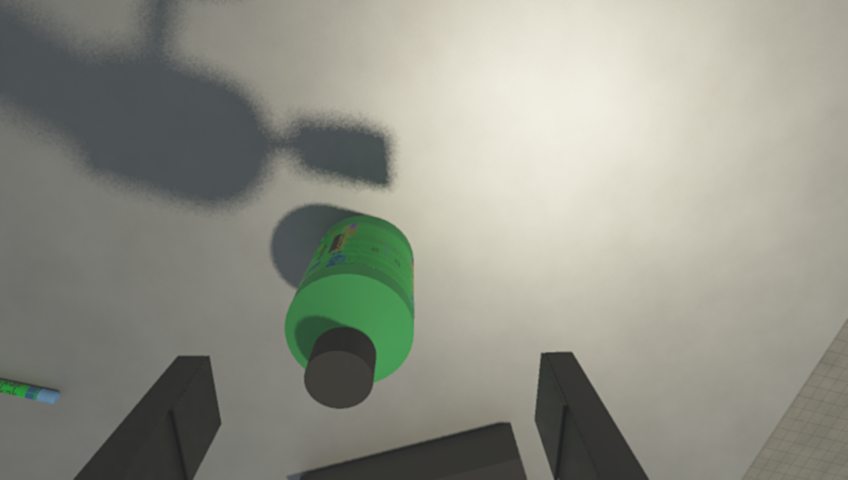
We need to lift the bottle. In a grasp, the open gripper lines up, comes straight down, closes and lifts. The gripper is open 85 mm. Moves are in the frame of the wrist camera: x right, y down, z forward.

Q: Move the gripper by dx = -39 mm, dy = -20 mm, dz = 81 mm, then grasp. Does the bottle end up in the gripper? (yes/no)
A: no

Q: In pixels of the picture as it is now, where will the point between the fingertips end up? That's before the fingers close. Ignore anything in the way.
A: (304, 286)
